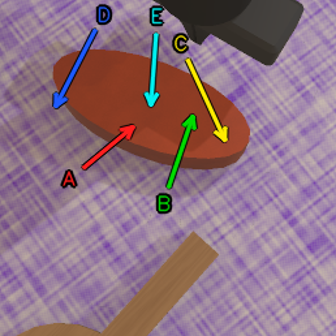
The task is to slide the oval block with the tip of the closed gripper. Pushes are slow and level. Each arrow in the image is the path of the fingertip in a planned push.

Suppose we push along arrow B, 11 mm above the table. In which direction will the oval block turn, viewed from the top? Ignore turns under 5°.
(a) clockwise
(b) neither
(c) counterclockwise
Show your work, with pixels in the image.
The push goes from (168, 186) to (192, 116).
In the image, it goes mostly up.
The center of mass is at (151, 110).
The push's line passes right of the center of mass.
Pushing up, right of the center of mass, turns it counterclockwise.
Answer: c
